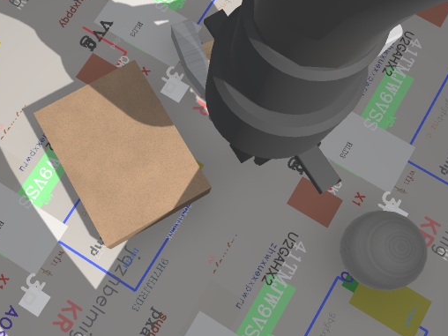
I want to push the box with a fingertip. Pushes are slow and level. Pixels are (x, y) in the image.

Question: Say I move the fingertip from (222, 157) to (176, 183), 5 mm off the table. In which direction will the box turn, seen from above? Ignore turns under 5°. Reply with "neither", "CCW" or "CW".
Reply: CW
